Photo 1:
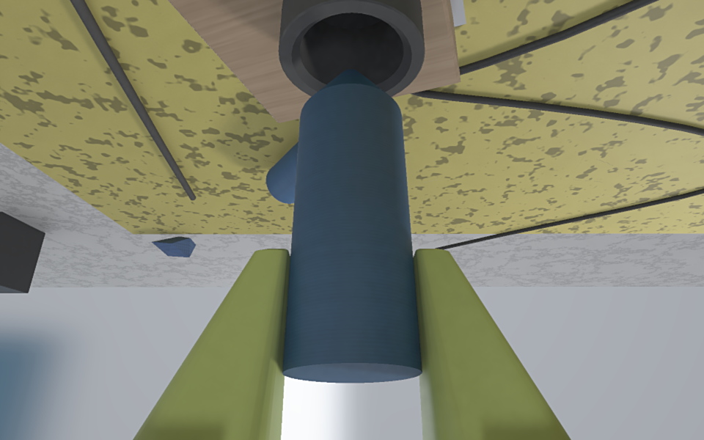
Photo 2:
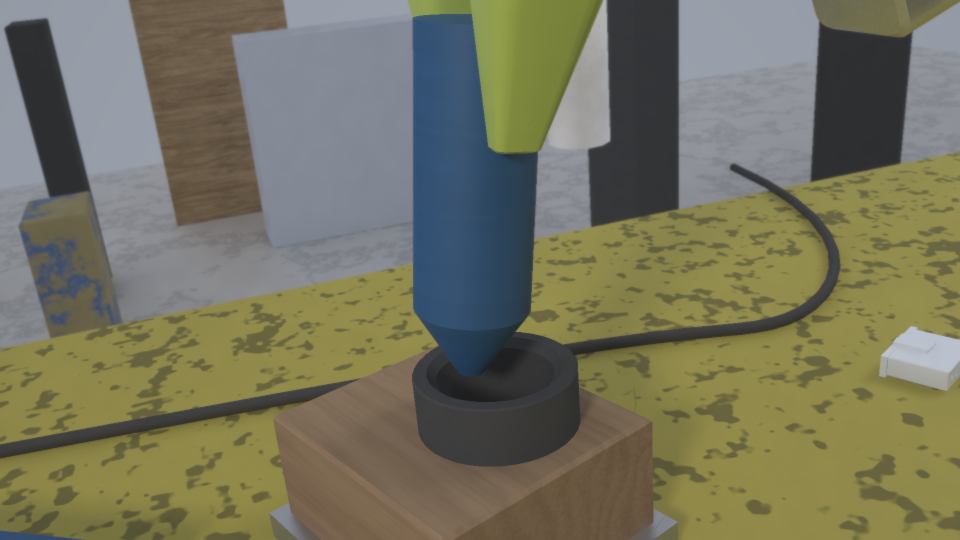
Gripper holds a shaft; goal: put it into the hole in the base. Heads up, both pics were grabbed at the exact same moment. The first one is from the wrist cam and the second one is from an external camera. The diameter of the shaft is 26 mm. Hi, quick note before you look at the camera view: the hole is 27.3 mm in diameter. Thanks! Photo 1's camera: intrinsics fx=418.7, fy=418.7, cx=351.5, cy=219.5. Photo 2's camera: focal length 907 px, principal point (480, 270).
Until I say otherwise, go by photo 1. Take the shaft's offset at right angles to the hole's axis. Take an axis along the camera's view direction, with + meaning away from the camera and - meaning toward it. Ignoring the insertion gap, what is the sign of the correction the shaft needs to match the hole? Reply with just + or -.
-

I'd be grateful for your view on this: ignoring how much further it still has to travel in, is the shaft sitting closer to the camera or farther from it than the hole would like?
farther

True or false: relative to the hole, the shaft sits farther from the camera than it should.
True

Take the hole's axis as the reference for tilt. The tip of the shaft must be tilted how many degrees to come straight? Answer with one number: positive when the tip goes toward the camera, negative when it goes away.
+6°
